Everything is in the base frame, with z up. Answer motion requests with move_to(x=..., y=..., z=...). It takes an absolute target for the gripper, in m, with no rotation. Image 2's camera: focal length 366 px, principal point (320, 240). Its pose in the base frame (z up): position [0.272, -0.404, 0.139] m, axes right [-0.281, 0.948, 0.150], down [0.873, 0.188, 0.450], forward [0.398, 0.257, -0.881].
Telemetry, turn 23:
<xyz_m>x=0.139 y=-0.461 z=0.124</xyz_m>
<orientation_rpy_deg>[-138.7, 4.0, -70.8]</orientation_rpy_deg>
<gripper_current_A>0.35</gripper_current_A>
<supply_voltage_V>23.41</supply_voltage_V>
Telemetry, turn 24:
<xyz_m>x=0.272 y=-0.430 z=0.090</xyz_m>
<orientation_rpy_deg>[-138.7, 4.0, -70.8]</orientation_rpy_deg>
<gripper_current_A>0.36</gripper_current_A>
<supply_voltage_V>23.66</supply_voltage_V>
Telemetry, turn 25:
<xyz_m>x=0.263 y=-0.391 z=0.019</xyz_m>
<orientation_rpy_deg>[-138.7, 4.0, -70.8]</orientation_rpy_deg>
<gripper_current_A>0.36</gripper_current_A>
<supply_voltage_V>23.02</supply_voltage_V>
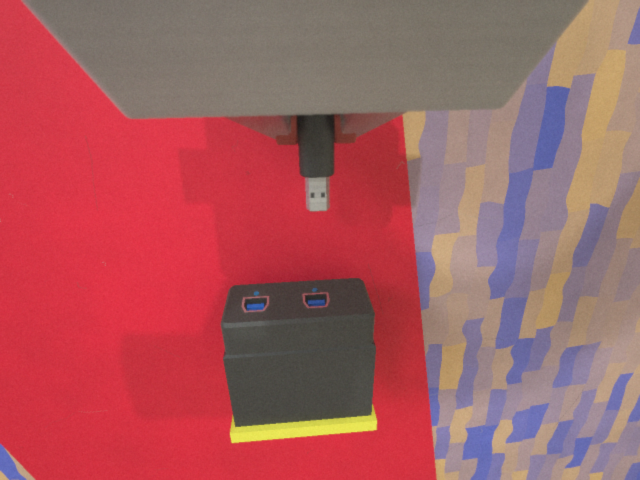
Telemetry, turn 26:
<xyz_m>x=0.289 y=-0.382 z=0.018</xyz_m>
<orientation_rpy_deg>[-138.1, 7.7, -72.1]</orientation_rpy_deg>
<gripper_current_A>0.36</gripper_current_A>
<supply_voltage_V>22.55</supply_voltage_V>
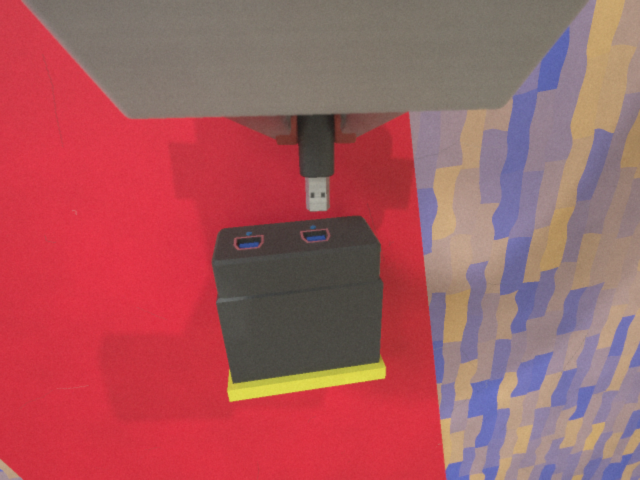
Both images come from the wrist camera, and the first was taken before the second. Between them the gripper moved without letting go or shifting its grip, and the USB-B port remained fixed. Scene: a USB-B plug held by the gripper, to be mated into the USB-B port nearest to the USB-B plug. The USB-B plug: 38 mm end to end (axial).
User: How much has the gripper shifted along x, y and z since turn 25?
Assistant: x=0.026 y=0.009 z=-0.001
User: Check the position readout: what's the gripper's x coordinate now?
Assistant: 0.289
